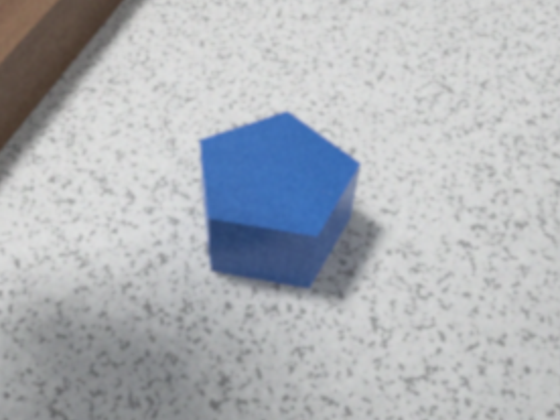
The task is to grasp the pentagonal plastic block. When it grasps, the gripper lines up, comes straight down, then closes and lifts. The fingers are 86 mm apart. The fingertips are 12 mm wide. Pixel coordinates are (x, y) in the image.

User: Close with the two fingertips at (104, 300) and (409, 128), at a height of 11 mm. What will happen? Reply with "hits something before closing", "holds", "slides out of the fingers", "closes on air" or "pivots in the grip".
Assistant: holds
